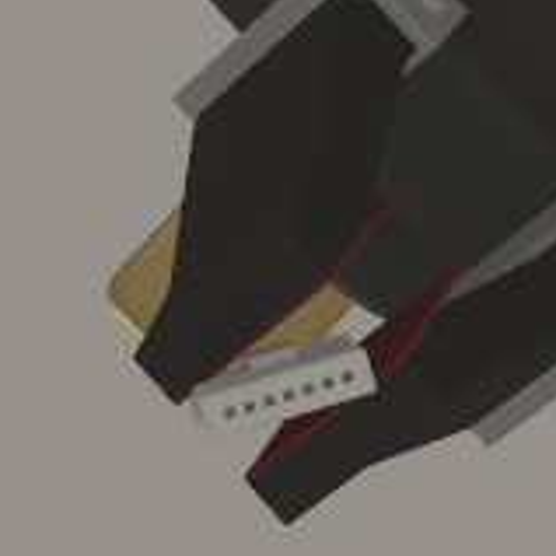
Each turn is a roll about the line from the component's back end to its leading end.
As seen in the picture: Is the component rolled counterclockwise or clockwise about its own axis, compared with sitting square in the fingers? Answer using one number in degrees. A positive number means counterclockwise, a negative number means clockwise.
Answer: -25.3

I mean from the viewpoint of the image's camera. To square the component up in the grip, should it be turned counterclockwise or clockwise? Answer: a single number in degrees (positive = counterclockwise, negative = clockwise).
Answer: 25.3

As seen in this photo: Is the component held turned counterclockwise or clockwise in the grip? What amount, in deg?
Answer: 25.3 deg clockwise

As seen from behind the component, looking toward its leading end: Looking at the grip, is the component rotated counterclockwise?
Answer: Yes
